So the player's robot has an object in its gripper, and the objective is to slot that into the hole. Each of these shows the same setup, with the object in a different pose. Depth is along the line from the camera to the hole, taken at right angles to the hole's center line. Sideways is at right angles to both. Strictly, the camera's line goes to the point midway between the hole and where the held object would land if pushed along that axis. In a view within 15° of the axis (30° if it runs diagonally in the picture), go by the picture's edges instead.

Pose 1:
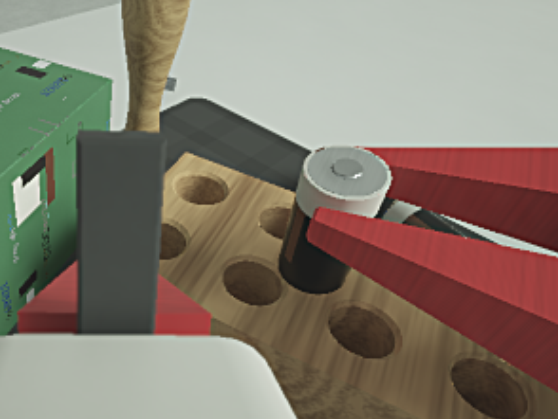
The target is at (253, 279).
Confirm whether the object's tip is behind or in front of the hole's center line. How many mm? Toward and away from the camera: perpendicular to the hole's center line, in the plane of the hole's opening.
5 mm in front
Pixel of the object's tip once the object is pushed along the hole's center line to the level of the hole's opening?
(293, 304)

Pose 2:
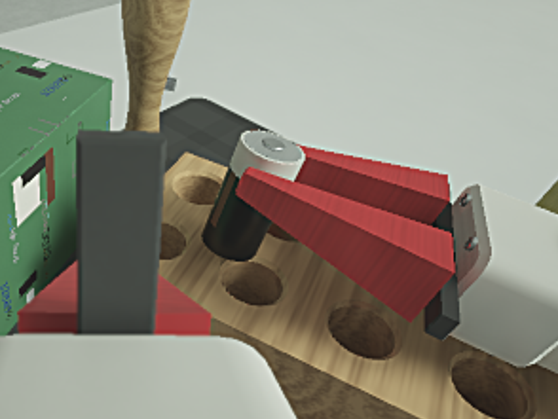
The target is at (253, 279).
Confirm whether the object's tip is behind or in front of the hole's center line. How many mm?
11 mm behind
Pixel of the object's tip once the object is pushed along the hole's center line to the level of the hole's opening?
(225, 253)

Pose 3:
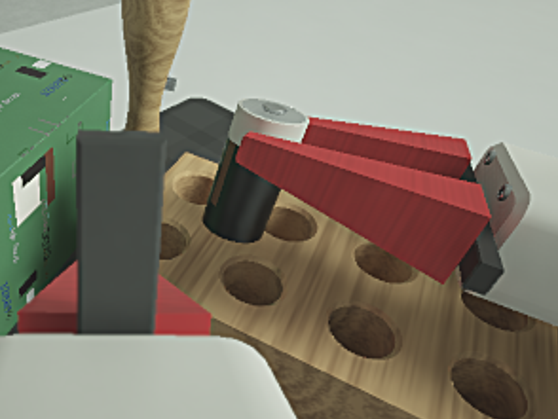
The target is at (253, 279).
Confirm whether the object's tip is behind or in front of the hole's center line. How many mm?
2 mm behind
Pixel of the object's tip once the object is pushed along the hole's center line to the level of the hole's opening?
(220, 264)
